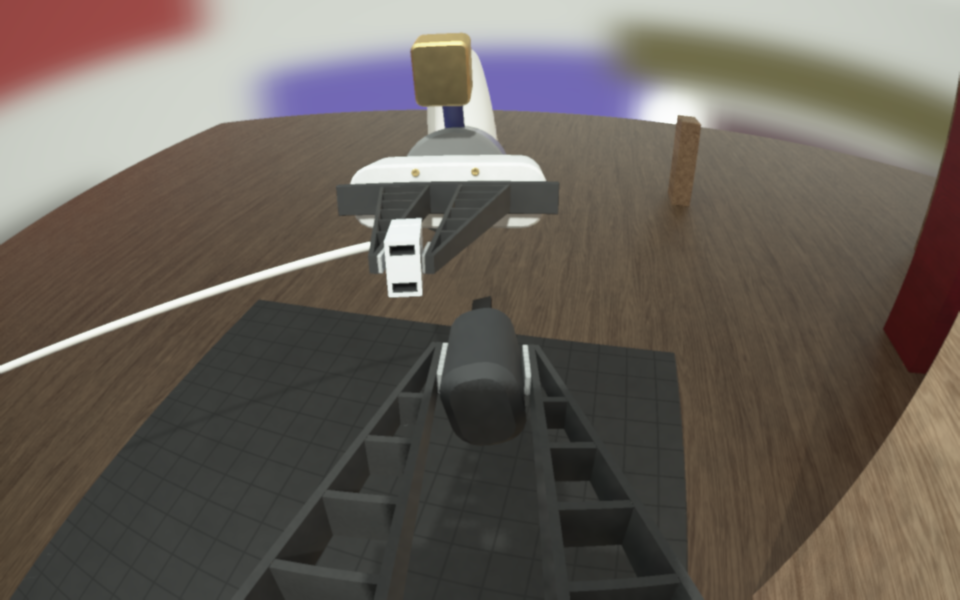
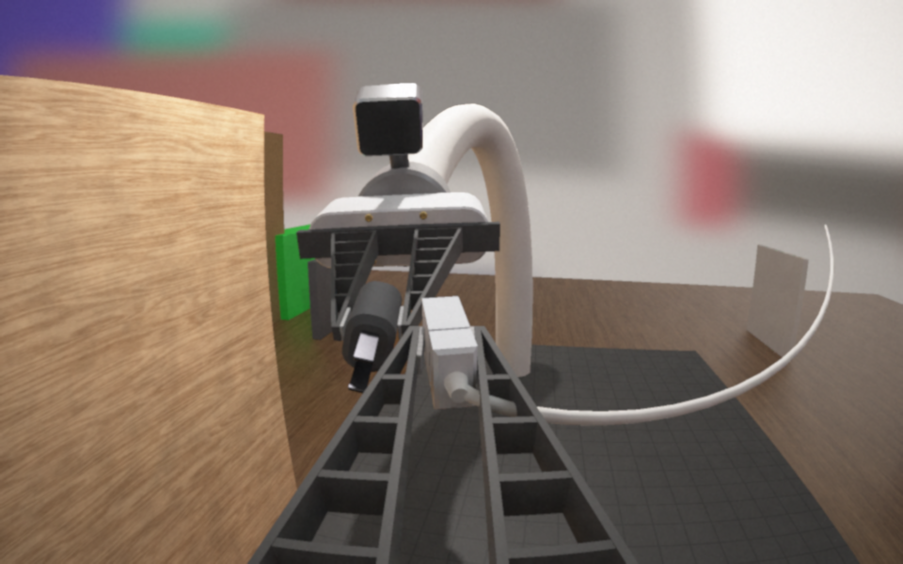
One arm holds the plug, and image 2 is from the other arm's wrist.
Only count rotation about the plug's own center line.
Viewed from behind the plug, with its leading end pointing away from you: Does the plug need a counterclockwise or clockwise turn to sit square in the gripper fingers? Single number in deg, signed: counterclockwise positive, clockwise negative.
-16
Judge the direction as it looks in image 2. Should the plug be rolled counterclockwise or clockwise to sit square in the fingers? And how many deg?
counterclockwise, 16°
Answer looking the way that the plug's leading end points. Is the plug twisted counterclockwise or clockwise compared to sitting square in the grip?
counterclockwise
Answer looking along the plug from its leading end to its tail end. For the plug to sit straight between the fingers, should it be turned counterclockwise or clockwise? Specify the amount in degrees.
counterclockwise, 16°
